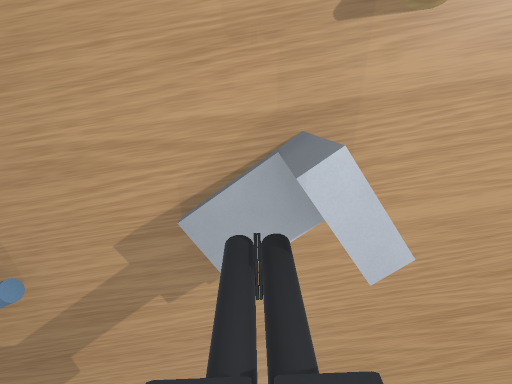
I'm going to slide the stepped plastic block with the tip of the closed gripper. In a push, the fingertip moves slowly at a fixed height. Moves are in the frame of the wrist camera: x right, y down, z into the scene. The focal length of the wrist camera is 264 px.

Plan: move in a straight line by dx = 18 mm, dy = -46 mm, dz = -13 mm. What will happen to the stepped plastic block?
It slides, and turns clockwise by about 20° (seen from above).

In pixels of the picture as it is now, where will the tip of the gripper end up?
[300, 147]

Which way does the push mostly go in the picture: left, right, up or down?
up

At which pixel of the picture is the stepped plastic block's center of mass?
[295, 202]

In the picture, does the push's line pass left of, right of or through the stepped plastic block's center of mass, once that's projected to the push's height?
Left of it

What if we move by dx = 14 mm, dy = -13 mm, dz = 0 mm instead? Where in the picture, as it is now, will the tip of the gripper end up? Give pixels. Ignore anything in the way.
[288, 221]

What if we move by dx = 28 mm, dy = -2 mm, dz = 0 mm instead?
[317, 246]

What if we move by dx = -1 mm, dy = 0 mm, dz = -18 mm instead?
[254, 260]

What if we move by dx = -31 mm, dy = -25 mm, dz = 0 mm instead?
[191, 195]

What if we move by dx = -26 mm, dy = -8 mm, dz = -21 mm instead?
[190, 241]

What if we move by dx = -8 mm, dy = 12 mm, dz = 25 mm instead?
[242, 262]

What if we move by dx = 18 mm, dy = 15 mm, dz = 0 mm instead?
[295, 281]
